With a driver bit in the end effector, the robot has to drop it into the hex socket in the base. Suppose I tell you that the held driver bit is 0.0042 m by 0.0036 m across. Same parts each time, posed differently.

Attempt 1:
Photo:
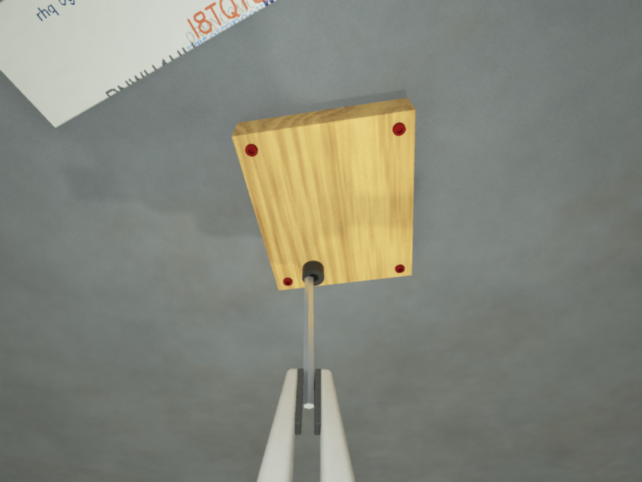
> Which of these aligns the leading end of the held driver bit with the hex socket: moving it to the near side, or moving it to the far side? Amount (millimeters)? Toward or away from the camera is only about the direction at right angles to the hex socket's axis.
0.3 mm to the near side

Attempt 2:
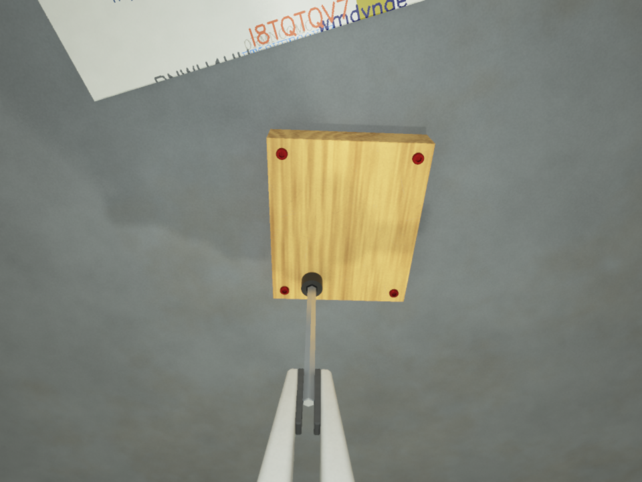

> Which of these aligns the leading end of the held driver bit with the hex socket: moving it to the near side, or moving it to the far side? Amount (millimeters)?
0.0 mm

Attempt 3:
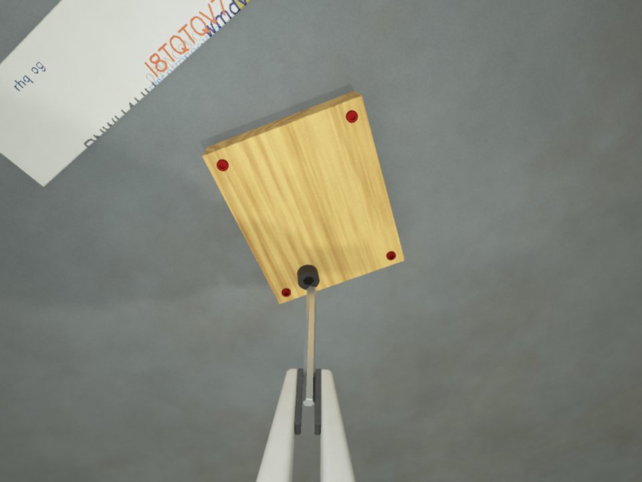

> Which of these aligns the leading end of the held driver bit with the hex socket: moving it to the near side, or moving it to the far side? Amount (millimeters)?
3.9 mm to the near side

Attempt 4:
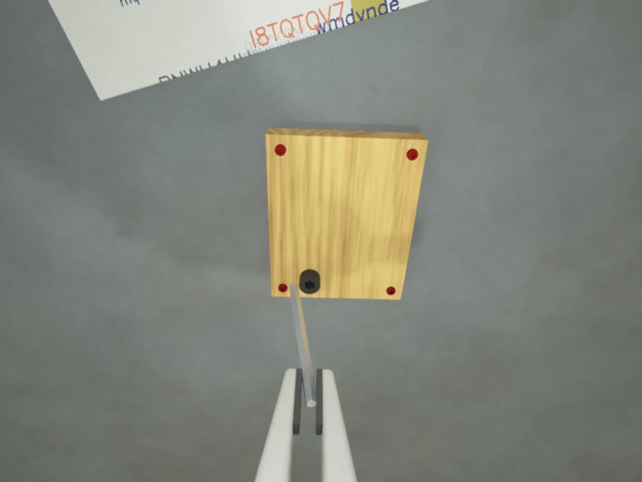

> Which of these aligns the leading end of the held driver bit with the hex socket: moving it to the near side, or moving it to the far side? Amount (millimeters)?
1.6 mm to the far side

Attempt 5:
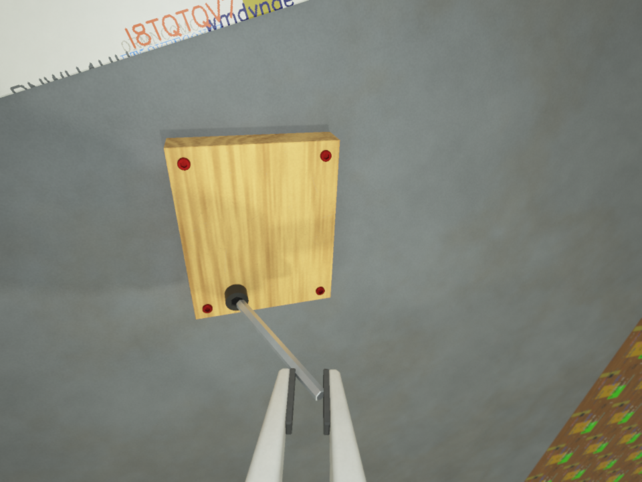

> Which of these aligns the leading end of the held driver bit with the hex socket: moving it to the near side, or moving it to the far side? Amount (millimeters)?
0.6 mm to the near side

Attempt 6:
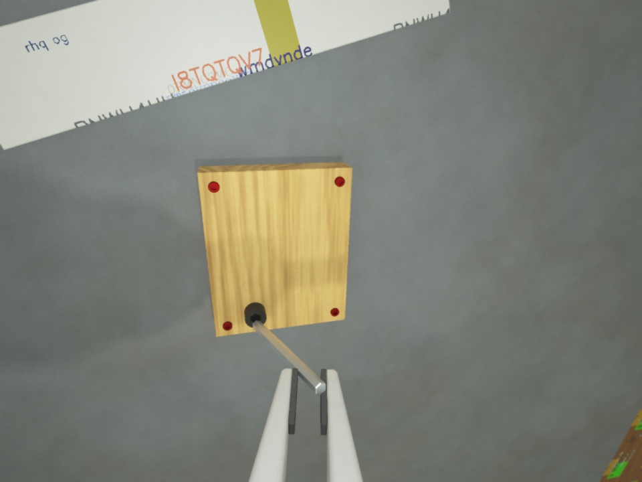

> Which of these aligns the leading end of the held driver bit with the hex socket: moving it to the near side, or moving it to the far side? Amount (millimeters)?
1.8 mm to the near side

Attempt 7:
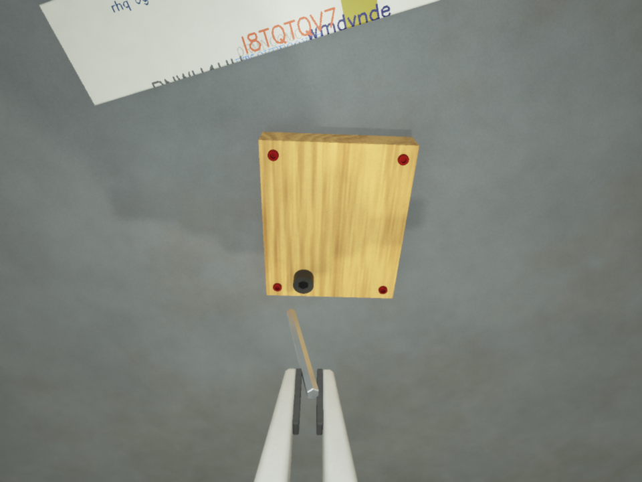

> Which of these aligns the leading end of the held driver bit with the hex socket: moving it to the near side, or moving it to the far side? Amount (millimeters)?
9.6 mm to the near side

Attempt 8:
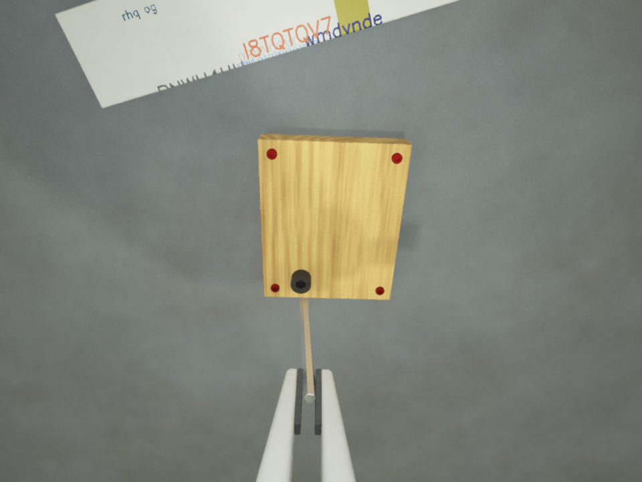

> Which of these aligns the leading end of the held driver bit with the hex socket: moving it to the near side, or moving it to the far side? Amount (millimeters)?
3.6 mm to the near side
